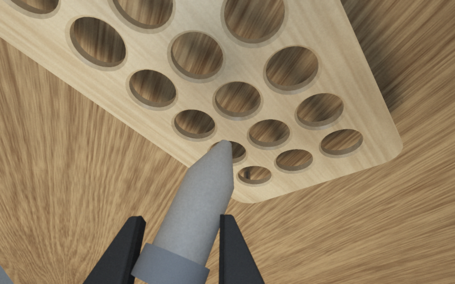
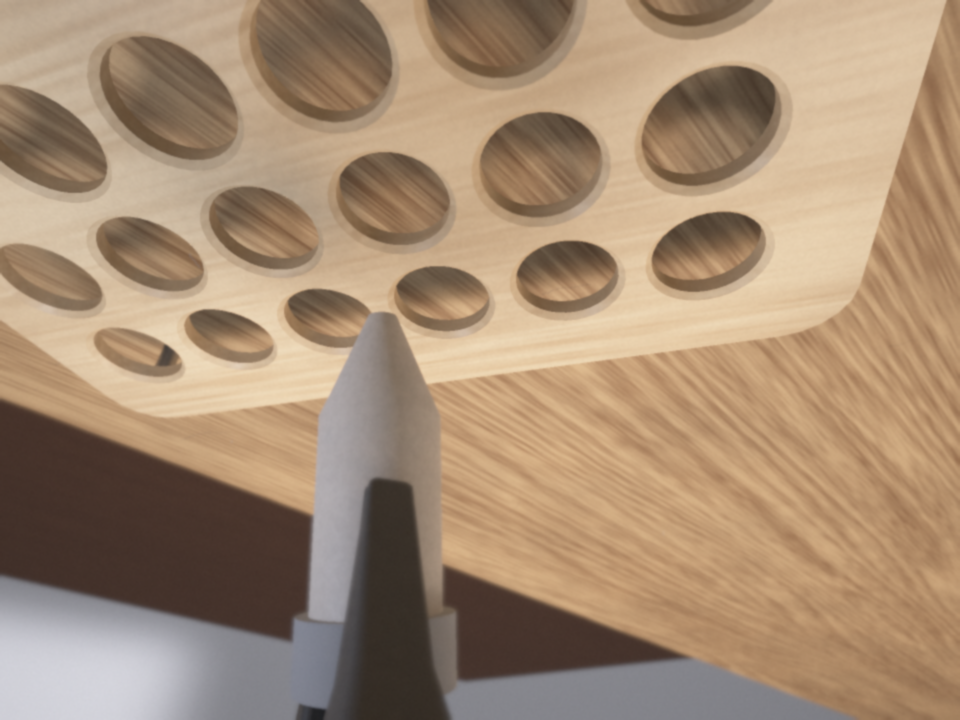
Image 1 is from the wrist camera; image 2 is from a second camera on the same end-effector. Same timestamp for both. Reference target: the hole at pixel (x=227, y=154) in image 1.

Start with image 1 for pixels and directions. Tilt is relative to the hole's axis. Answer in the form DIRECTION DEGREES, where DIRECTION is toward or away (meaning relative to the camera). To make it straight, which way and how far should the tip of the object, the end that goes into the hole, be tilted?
away 12

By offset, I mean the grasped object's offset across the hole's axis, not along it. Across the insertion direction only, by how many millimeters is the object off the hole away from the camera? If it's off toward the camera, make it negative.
-34.0 mm

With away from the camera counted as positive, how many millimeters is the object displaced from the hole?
-34.0 mm
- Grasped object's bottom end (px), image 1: [226, 142]
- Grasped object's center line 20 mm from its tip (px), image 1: [206, 189]
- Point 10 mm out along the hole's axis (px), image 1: [226, 169]
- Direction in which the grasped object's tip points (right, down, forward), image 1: [0.35, -0.82, 0.46]
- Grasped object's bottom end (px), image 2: [382, 316]
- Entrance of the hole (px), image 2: [567, 283]
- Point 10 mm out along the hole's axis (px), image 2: [569, 322]
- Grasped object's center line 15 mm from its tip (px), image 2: [380, 411]
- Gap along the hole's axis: 21.4 mm
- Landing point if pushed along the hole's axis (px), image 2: [399, 226]
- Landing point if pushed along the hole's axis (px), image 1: [229, 106]
